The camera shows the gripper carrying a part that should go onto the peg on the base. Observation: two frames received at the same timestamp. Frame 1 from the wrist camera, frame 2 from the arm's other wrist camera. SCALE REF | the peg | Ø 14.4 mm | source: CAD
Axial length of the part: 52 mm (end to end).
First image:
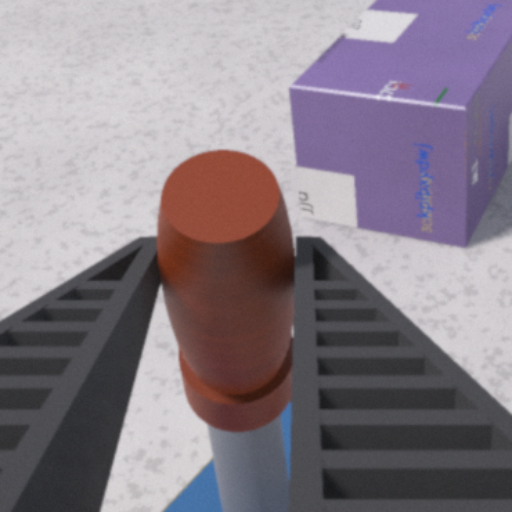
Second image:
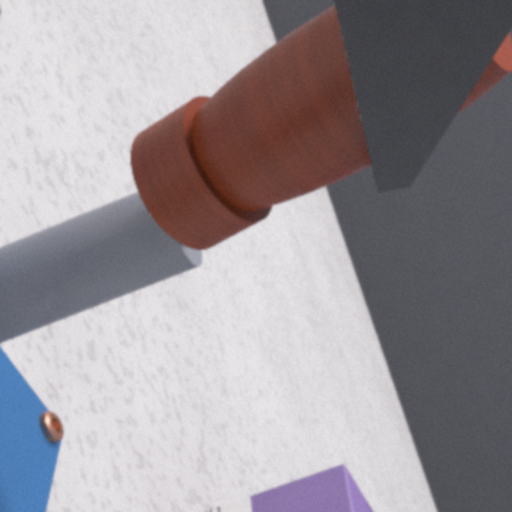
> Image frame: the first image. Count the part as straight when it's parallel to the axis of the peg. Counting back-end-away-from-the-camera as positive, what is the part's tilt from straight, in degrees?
-20 degrees
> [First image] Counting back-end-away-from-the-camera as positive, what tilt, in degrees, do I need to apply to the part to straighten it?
20 degrees
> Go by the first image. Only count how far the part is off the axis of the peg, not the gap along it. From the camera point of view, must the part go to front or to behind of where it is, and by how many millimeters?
To behind, 13.3 mm
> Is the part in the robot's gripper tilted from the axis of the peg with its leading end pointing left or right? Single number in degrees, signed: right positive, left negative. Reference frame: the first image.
-1
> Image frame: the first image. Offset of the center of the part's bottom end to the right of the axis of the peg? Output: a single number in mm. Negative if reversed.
0.3
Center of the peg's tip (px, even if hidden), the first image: (233, 350)
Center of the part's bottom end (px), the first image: (239, 380)
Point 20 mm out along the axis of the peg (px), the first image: (219, 263)
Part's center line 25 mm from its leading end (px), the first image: (231, 303)
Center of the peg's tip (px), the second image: (182, 223)
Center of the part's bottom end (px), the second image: (177, 190)
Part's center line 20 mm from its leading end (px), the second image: (283, 128)
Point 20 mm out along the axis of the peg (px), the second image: (297, 178)
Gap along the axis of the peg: 4.5 mm
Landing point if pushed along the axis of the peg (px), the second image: (149, 201)
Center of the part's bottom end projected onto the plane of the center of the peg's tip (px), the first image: (242, 399)
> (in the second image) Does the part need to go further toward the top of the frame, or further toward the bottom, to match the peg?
Further toward the bottom
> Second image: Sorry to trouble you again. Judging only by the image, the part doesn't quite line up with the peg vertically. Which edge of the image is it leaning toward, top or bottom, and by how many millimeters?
Top, 4.9 mm
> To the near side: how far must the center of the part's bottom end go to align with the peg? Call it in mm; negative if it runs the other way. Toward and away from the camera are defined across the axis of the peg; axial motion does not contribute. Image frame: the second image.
-12.4
